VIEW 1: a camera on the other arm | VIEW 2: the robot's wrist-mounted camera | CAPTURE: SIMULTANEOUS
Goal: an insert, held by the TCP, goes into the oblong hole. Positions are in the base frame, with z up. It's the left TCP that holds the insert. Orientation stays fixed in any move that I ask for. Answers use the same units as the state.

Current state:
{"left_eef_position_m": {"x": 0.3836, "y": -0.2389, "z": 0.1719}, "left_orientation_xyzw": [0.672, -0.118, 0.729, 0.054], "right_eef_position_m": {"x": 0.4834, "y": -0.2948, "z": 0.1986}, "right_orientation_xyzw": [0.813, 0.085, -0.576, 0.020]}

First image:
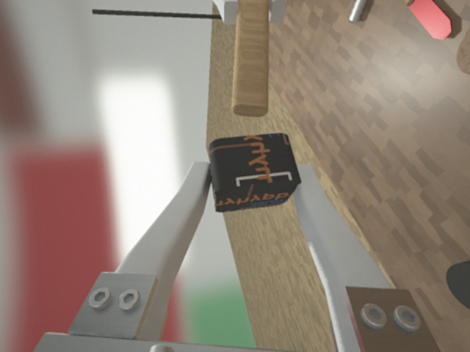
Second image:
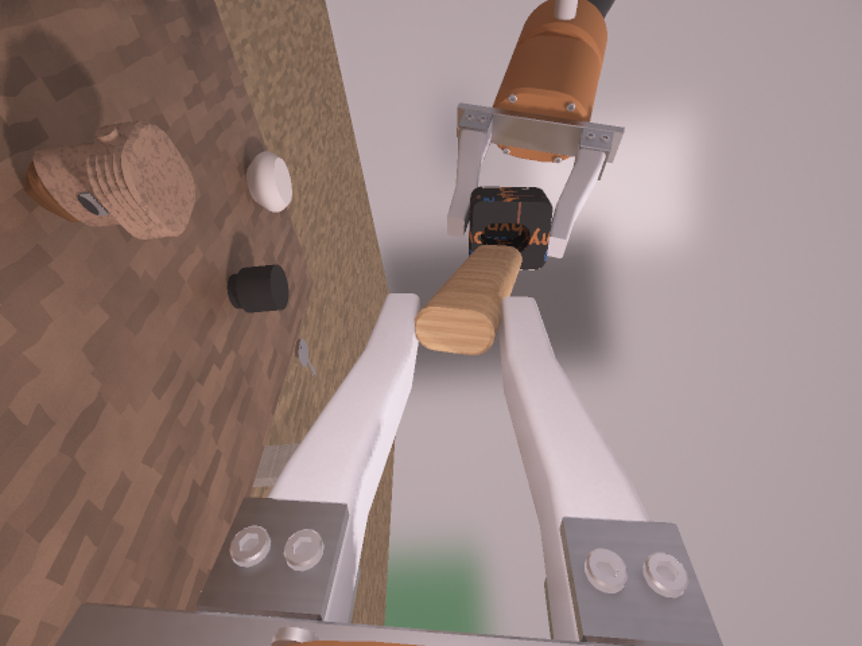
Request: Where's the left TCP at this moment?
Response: {"x": 0.3836, "y": -0.2389, "z": 0.1719}
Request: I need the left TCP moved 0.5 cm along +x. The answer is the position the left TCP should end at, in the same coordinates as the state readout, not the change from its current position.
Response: {"x": 0.3886, "y": -0.2389, "z": 0.1719}
